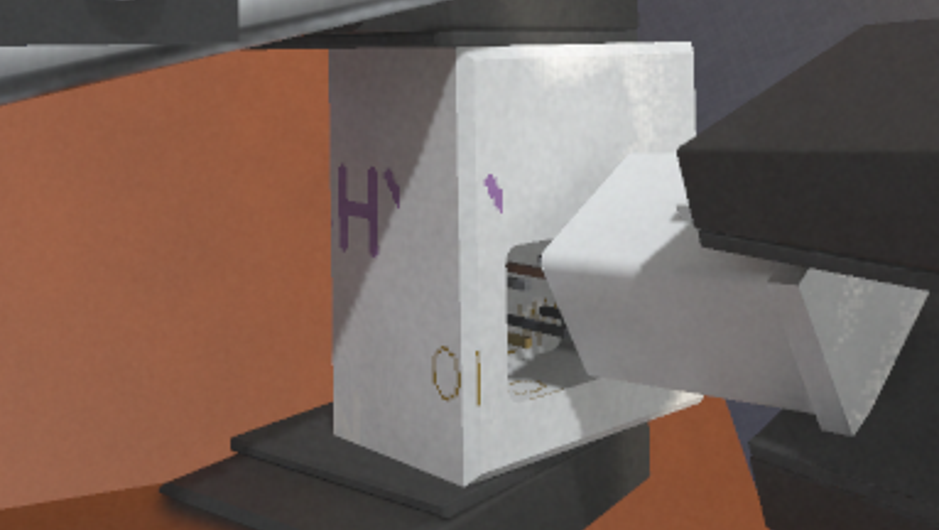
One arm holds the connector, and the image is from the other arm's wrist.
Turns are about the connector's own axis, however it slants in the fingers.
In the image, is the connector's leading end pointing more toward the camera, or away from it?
Away
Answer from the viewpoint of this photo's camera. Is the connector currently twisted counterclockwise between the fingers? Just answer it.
Yes
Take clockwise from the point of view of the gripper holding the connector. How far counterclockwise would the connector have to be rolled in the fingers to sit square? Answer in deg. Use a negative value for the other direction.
-9
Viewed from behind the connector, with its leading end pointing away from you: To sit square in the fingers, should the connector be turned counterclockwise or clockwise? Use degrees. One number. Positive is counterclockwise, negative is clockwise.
-9
